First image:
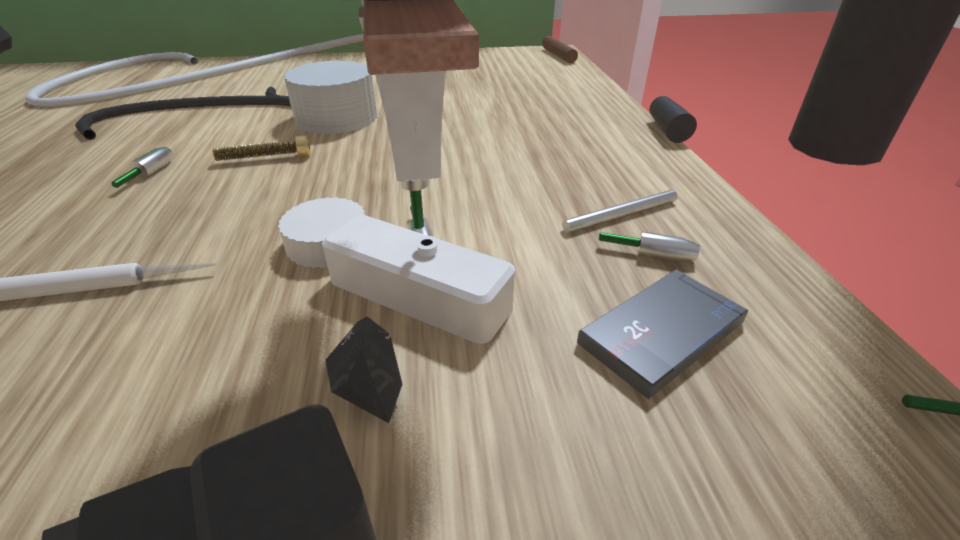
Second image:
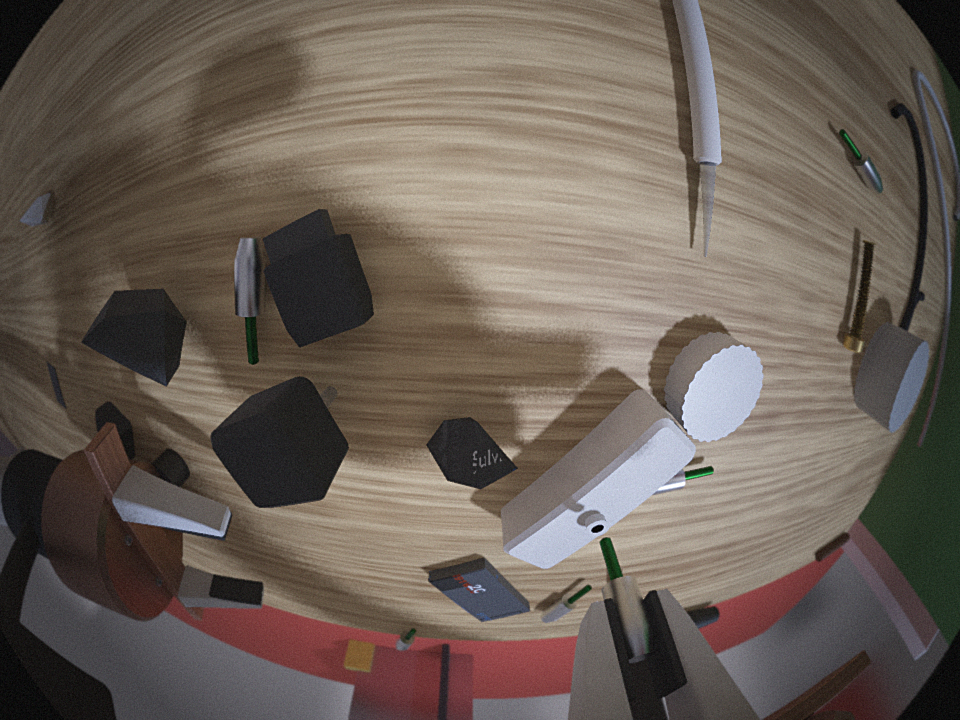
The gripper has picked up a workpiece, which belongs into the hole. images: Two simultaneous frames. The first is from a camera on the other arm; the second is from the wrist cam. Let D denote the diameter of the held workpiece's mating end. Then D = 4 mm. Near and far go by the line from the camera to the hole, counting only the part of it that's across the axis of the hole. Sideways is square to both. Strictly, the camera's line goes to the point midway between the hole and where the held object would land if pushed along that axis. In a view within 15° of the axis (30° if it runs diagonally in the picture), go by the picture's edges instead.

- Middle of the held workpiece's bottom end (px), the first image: (418, 227)
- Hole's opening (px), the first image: (426, 242)
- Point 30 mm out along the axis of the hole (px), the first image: (420, 168)
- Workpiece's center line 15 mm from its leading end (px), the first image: (415, 190)
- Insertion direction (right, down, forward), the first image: [0.00, 0.79, 0.62]
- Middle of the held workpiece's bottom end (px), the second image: (604, 539)
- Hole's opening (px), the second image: (597, 528)
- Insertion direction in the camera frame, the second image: [0.00, -0.38, 0.92]
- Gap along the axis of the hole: 7 mm
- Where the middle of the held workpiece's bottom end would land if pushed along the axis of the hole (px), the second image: (599, 524)
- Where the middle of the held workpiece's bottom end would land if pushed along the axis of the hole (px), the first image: (420, 242)
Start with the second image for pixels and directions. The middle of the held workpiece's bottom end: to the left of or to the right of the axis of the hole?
Right
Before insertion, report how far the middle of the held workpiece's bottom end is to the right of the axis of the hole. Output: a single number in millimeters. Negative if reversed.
1
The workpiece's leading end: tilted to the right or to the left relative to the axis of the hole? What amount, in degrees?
Right, 1°
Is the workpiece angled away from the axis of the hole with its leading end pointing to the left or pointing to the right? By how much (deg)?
Right, 1°
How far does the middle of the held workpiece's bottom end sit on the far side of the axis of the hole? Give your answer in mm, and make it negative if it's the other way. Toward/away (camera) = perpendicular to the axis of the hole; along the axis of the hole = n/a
-2
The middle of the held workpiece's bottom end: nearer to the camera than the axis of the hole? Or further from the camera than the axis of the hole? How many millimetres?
Nearer, 2 mm
